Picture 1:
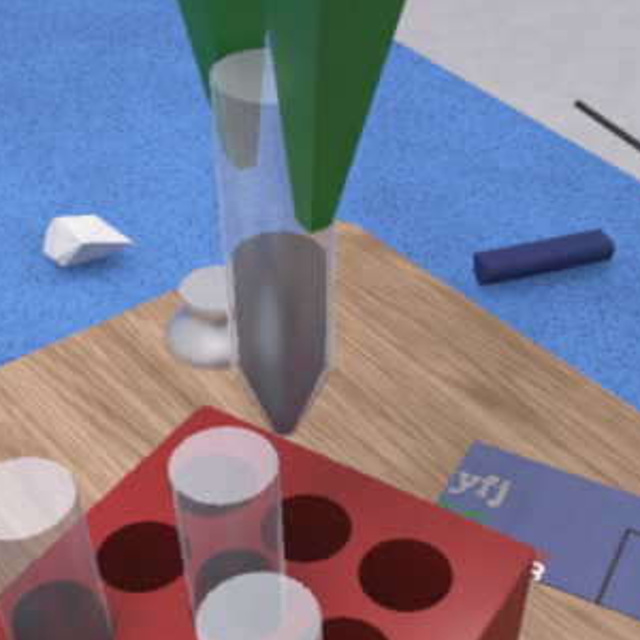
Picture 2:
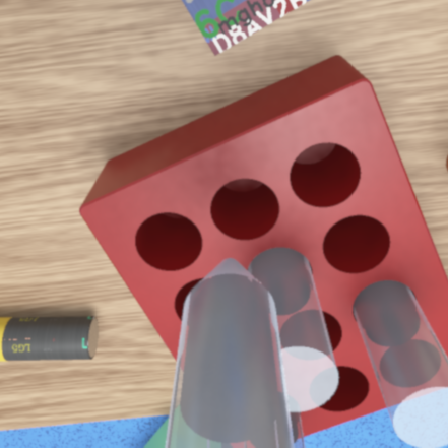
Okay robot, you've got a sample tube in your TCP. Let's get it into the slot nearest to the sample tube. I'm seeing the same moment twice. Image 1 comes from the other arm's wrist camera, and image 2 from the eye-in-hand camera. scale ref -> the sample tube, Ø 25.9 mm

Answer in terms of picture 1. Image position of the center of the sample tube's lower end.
x=284, y=430
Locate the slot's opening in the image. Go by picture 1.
x=306, y=527
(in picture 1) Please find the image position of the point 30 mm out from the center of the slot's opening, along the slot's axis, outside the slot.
x=303, y=453
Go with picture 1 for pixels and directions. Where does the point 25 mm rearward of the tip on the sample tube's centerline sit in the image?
x=282, y=357
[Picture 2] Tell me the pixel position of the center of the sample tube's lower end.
x=229, y=266
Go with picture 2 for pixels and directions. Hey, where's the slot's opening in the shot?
x=245, y=210
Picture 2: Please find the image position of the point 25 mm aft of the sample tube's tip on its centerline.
x=229, y=317
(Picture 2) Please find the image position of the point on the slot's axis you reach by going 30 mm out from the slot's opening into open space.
x=247, y=252
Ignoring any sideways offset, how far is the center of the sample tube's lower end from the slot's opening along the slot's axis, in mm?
35 mm
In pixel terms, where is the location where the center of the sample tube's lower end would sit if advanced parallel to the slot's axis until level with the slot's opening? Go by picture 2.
x=229, y=215
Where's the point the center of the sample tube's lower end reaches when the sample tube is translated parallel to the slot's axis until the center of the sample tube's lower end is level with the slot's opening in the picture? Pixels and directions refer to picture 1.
x=289, y=517
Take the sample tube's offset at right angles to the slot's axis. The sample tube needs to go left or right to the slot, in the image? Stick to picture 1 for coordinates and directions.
Right
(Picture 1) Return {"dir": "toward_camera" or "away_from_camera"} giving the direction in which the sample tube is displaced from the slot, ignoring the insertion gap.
{"dir": "away_from_camera"}
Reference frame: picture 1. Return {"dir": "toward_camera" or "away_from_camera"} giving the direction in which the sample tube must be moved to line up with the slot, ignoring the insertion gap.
{"dir": "toward_camera"}
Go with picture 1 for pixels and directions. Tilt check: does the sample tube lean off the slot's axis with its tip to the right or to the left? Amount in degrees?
Left, 1°
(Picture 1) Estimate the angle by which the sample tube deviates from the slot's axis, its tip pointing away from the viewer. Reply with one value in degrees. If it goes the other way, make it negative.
-1
